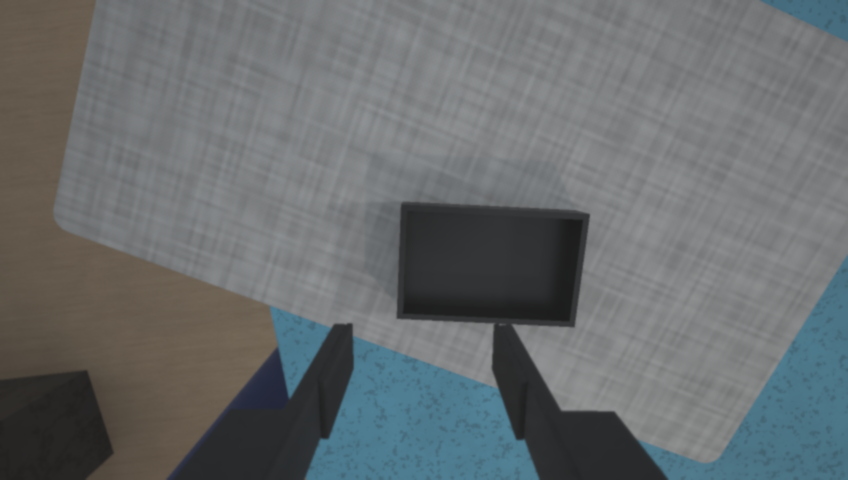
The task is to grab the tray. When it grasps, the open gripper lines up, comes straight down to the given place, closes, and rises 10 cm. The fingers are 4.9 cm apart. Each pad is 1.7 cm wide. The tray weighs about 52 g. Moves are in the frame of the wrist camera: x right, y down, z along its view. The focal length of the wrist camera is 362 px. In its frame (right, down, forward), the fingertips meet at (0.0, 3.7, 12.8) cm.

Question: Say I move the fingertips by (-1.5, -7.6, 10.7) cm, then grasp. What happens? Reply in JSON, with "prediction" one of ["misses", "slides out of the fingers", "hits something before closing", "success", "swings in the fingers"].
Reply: {"prediction": "misses"}

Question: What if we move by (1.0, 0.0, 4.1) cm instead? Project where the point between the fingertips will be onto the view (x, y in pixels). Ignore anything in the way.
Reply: (445, 320)

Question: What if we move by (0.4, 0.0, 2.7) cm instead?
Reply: (431, 327)

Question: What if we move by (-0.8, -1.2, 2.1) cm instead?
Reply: (404, 302)

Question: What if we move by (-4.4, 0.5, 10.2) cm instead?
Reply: (354, 307)
